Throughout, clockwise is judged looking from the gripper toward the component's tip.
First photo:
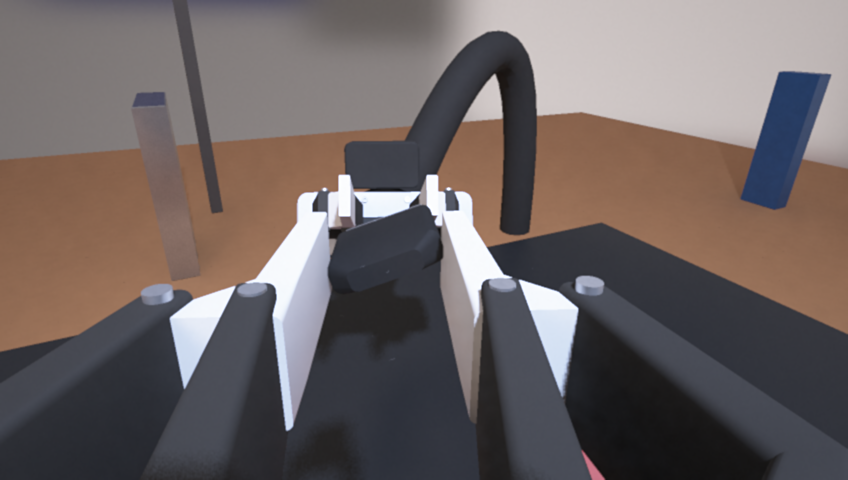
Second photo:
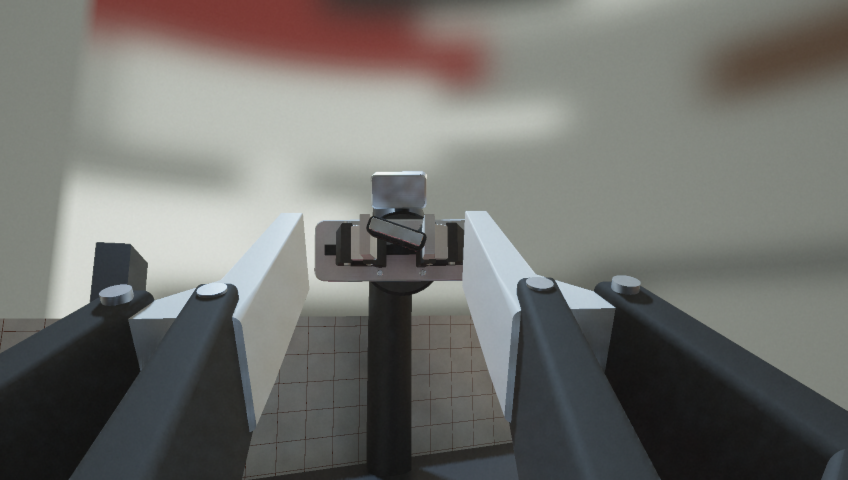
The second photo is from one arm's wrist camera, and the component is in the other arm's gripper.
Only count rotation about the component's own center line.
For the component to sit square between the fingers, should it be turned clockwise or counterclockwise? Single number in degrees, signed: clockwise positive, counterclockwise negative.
19.3
